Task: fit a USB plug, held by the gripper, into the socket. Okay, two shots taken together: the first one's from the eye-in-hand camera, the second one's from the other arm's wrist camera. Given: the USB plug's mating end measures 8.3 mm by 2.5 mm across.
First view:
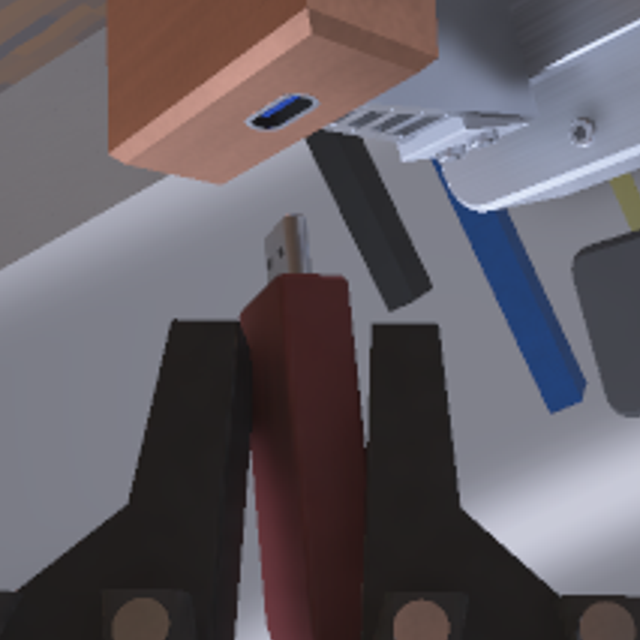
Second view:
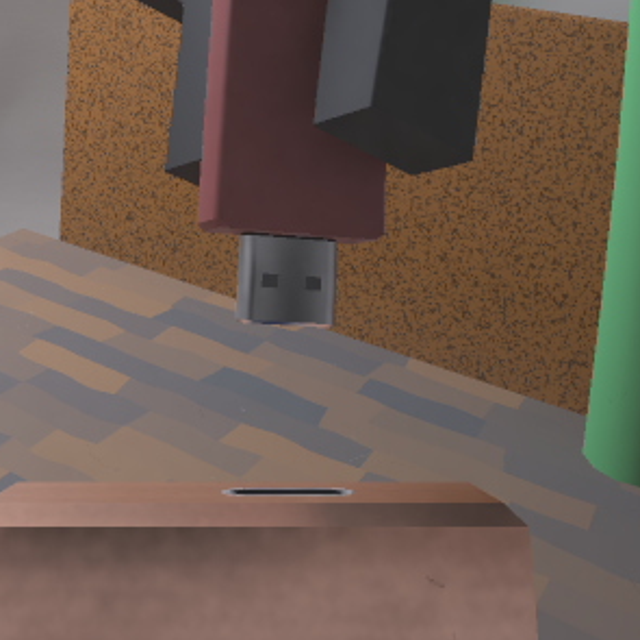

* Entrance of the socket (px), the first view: (281, 112)
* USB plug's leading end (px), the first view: (284, 227)
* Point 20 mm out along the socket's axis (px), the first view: (287, 302)
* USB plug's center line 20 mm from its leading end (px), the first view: (303, 421)
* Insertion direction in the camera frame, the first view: [-0.05, -0.99, 0.13]
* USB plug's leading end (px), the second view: (285, 325)
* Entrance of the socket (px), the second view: (287, 492)
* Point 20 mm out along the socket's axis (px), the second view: (284, 226)
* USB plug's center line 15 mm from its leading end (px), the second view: (293, 139)
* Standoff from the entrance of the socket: 12.2 mm
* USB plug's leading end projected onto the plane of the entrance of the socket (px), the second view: (287, 492)
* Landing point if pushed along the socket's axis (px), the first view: (280, 112)
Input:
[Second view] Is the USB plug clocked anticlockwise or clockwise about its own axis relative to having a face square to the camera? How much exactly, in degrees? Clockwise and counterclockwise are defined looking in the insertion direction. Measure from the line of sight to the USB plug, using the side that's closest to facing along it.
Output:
17° anticlockwise
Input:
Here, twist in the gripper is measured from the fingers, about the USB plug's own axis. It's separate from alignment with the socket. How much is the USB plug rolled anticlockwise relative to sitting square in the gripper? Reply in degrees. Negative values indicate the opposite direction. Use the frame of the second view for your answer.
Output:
-26
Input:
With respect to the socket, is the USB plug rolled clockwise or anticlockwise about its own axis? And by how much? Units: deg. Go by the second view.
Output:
15° anticlockwise
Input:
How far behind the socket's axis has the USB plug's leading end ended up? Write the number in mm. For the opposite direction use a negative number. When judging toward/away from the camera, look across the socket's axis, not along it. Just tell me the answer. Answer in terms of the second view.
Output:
0.1
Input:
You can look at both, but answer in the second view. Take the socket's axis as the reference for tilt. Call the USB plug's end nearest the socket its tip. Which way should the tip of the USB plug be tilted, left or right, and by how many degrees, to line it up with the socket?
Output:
Right, 3 degrees
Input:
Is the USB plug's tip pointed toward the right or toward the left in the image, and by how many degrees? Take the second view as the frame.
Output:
Toward the left, 3°
